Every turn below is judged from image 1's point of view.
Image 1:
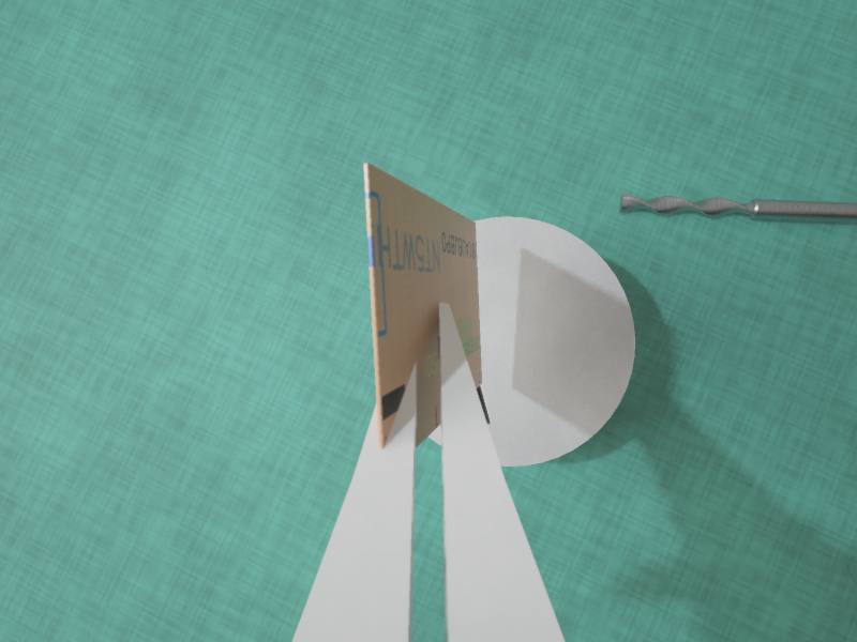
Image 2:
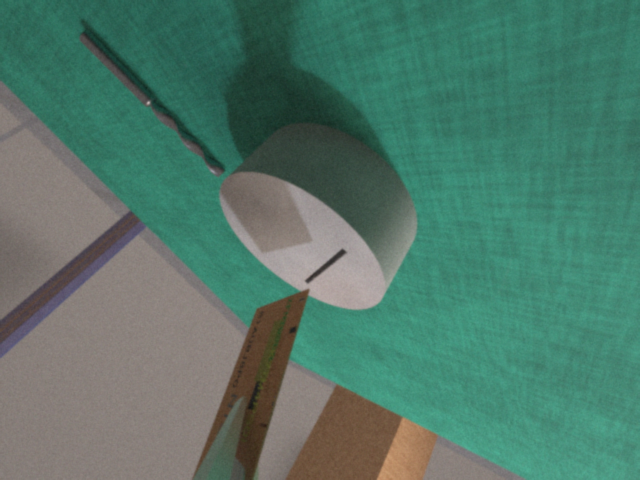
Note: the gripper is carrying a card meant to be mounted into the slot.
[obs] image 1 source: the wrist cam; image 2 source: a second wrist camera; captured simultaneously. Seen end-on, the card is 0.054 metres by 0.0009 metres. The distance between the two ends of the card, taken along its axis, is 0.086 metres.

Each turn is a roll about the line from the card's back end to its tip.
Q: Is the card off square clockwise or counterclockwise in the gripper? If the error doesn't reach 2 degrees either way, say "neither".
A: counterclockwise
